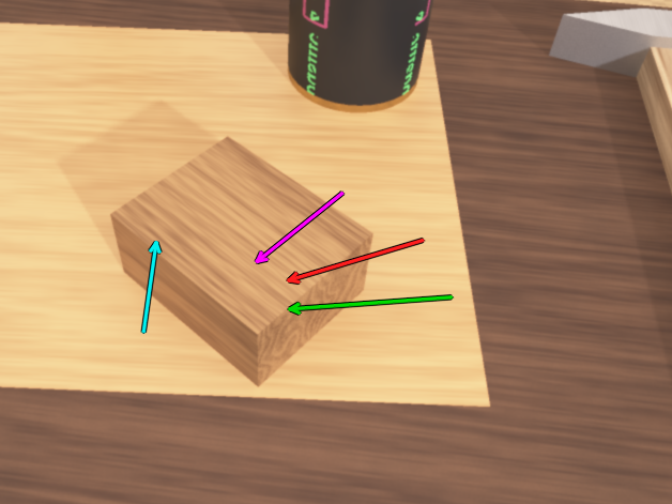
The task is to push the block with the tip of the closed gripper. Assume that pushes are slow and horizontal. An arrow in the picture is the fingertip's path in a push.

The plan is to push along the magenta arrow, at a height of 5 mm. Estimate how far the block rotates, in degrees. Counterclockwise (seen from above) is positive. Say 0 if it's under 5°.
0
